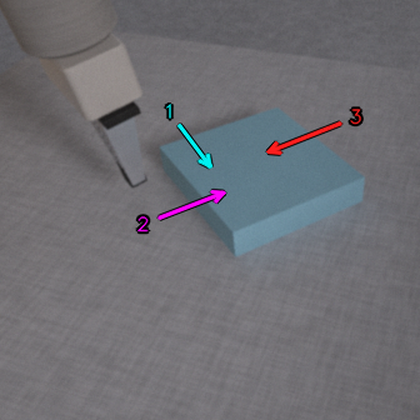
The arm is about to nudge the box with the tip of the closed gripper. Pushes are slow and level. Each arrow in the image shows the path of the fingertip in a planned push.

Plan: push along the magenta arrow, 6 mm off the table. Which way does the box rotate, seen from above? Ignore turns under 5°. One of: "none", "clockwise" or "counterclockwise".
none
